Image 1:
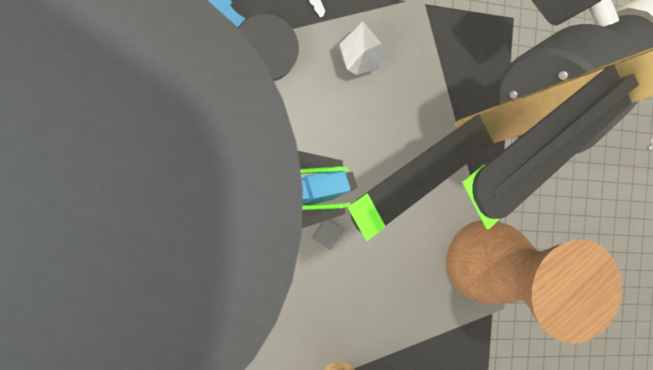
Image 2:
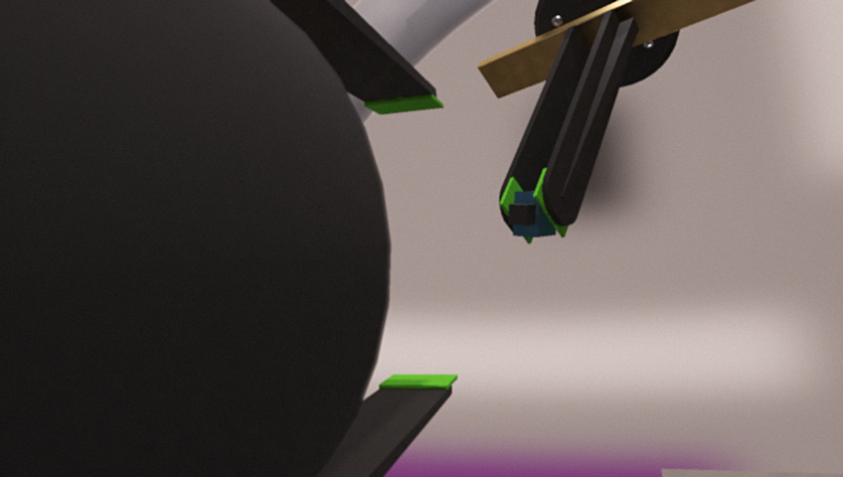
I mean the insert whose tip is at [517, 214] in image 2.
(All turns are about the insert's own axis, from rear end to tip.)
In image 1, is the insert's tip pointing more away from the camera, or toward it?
away
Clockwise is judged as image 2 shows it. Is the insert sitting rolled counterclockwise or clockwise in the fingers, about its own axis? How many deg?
14° clockwise
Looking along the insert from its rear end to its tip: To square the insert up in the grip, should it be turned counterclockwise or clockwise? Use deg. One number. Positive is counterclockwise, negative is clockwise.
-14
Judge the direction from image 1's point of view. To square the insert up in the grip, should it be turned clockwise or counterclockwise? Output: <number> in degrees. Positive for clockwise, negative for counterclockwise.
14
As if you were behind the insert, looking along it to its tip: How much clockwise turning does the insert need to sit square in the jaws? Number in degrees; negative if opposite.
14
